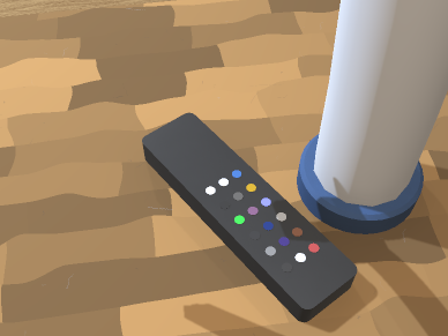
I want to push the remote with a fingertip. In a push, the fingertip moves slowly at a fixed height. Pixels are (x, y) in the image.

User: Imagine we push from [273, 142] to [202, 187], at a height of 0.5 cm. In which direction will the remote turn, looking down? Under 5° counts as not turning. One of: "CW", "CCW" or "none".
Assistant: CCW

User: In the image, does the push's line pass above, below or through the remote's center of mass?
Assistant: Above it

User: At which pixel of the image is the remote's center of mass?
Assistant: [241, 208]
